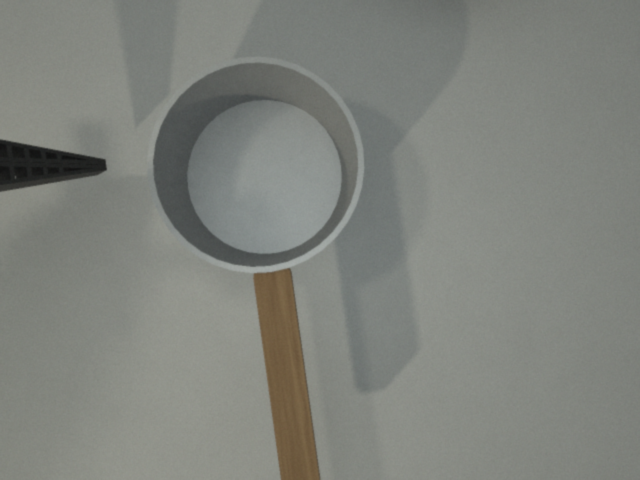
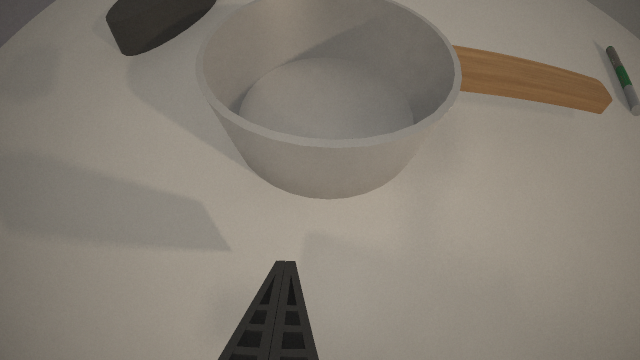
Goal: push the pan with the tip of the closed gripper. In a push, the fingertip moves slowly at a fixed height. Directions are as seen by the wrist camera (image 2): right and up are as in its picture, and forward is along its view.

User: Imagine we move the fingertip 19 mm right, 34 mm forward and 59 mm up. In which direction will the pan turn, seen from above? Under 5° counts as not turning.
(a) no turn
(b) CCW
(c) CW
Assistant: a

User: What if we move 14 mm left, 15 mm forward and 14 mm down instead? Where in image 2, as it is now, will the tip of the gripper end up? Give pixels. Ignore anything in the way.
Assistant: [259, 297]

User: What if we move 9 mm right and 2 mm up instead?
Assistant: [311, 274]
